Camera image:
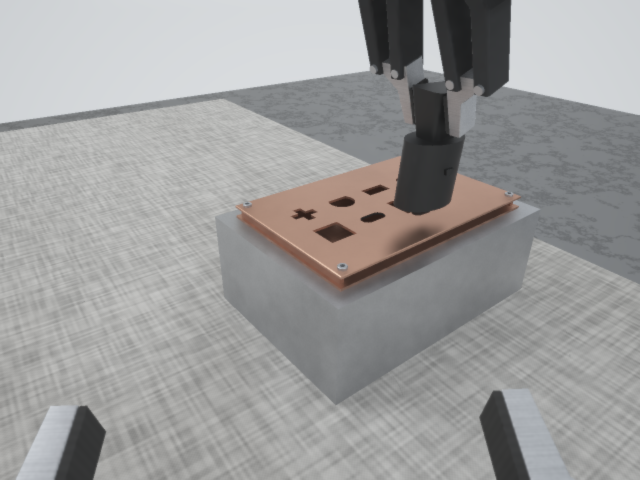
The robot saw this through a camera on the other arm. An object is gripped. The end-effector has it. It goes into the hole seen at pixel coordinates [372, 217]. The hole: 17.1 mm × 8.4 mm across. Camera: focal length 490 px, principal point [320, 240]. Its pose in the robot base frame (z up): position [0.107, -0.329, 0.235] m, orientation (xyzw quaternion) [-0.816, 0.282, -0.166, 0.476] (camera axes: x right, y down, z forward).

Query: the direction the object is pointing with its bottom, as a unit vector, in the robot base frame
[-0.05, 0.04, -1.00]

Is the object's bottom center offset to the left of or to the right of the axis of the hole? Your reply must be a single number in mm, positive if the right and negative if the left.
27.3

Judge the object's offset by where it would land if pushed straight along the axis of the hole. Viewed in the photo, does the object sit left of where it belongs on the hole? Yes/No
No

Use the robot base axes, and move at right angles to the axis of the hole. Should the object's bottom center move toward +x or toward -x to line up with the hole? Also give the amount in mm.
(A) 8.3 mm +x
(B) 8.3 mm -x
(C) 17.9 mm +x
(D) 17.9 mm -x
D

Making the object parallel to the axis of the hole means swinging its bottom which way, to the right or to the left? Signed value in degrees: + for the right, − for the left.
4.0

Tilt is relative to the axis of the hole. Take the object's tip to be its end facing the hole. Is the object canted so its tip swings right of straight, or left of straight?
Left

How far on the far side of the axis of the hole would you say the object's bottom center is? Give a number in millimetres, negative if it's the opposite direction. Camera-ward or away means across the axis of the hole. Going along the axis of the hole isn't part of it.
-0.4

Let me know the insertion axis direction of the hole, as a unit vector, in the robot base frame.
[0.00, 0.00, -1.00]
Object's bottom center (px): [420, 211]
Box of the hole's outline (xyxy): [360, 212, 385, 222]
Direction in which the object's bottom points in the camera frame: [-0.07, 0.87, 0.49]
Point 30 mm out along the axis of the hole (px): [375, 169]
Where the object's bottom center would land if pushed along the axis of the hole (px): [419, 221]
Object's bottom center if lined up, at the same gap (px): [373, 208]
